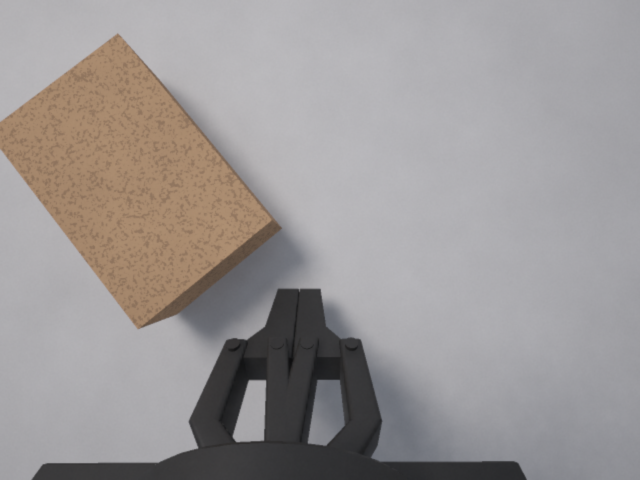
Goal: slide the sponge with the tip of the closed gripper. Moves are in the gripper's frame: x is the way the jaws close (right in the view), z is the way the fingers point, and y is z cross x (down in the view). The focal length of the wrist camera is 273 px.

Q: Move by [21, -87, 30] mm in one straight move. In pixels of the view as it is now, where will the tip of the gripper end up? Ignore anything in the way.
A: [346, 81]

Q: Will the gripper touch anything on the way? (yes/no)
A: no
